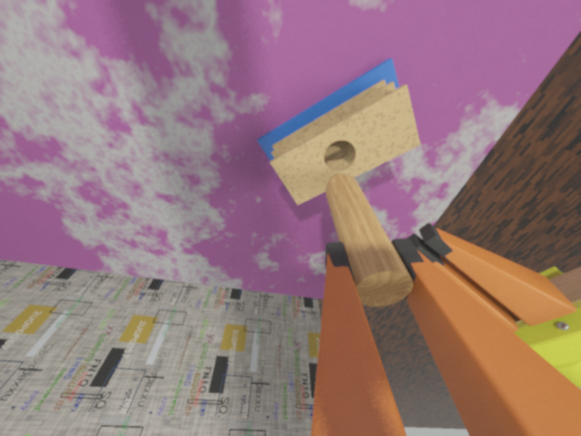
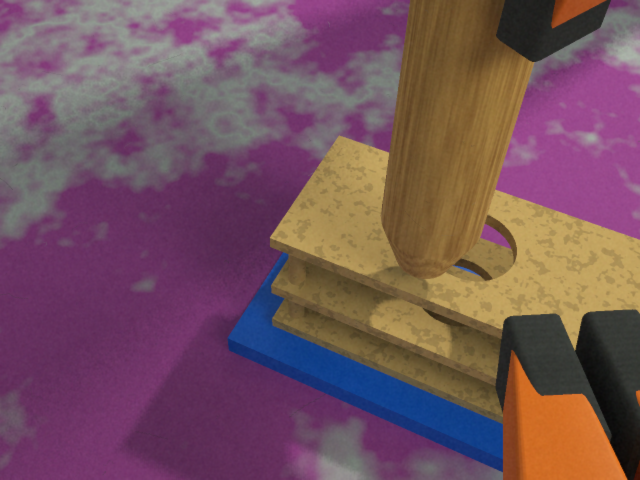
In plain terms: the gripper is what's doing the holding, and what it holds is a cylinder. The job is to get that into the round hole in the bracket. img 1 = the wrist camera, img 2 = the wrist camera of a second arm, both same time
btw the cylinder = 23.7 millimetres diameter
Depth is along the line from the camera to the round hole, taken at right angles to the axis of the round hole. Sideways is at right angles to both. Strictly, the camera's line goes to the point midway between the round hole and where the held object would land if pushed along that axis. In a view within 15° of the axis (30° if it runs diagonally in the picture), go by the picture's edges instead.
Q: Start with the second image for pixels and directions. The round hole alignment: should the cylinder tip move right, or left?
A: right
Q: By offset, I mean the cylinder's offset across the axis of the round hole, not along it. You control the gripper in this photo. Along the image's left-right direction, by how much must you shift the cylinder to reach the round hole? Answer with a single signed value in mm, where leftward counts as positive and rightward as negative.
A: -10.7 mm
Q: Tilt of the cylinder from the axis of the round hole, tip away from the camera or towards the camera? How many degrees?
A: 0.0°
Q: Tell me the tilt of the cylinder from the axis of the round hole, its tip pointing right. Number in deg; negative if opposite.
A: 0.6
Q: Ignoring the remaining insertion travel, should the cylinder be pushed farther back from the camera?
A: Yes.
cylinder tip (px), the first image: (338, 181)
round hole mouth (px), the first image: (339, 156)
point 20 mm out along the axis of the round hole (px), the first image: (345, 166)
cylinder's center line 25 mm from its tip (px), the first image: (344, 197)
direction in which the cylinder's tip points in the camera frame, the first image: [-0.02, -0.59, 0.81]
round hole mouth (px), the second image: (471, 244)
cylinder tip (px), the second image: (423, 256)
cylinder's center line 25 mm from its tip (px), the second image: (438, 187)
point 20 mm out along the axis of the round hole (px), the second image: (487, 192)
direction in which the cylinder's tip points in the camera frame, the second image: [-0.03, 0.63, 0.77]
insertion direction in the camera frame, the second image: [-0.03, 0.63, 0.78]
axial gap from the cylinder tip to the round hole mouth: 6.5 mm
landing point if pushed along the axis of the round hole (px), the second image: (419, 272)
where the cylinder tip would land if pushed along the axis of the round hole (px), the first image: (336, 177)
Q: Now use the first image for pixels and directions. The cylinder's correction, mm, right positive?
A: 9.2 mm
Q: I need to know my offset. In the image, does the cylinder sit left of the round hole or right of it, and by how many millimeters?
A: Left of it, 9.2 mm
